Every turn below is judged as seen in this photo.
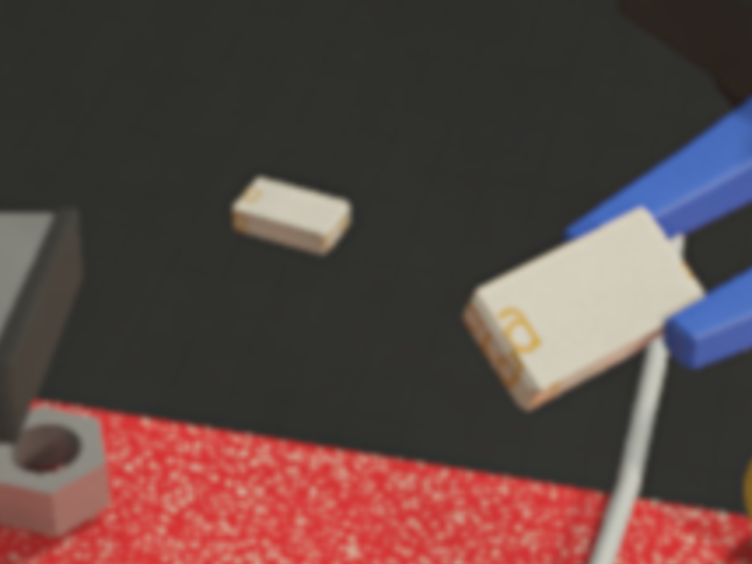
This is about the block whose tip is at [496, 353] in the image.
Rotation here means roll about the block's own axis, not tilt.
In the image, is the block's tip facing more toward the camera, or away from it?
Toward
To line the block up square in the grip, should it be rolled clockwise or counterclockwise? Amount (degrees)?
Counterclockwise, 29°
